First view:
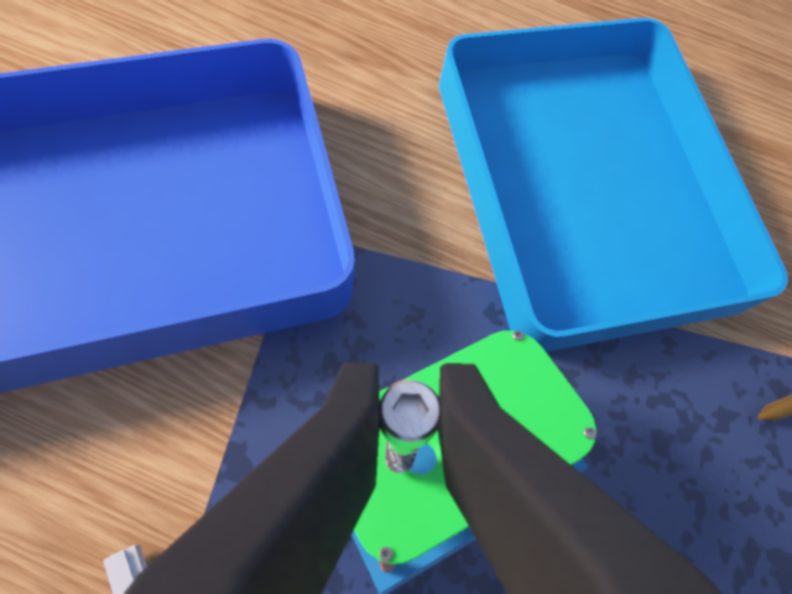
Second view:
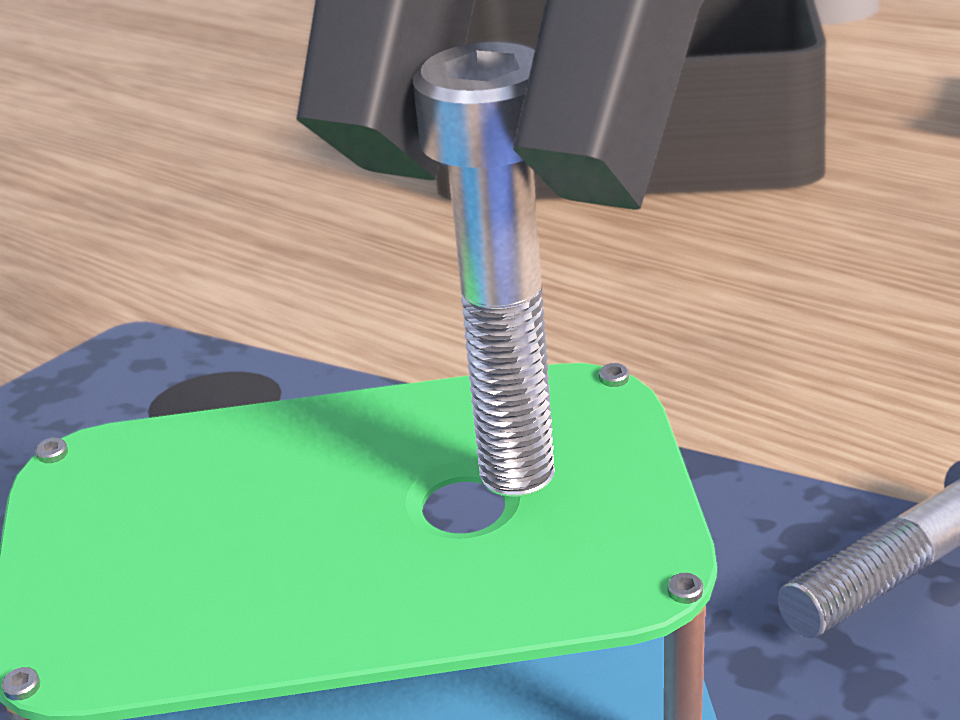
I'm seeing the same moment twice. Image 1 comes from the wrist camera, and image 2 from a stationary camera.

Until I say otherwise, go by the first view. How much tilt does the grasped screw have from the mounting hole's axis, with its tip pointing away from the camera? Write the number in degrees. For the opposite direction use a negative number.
3.2
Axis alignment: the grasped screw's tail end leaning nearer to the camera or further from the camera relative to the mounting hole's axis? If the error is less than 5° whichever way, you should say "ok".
ok
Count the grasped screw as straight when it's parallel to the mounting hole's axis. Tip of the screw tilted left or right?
Left
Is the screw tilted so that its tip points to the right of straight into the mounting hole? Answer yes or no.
no
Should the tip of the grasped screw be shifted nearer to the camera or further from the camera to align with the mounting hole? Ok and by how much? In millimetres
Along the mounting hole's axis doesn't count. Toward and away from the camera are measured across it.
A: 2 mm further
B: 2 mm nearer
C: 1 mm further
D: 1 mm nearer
A
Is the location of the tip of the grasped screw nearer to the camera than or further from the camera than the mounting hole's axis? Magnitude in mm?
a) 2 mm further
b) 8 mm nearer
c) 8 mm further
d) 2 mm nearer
d
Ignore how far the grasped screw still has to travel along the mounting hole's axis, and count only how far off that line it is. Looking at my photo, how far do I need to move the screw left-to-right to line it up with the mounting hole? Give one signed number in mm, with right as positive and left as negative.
+7 mm
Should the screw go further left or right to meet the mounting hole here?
right
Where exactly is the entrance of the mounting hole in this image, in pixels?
(420,456)
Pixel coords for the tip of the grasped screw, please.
(399,458)
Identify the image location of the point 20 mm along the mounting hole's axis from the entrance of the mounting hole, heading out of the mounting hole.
(423,439)
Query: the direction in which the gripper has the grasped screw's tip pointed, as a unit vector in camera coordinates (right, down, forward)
[-0.04, 0.45, 0.89]
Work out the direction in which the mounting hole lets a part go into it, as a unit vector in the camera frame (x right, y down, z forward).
[0.00, 0.51, 0.86]
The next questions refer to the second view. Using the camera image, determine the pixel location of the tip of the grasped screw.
(517,474)
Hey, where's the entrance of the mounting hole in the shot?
(462,498)
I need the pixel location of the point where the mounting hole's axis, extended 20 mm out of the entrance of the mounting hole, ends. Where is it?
(451,379)
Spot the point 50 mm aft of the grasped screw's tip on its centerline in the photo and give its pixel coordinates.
(486,120)
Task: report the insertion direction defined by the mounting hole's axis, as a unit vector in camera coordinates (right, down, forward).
[0.06, 0.79, 0.60]
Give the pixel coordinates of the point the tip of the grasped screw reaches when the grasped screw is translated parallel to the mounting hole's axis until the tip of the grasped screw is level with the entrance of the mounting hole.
(519,500)
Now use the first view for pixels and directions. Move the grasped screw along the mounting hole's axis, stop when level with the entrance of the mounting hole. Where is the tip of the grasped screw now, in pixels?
(399,462)
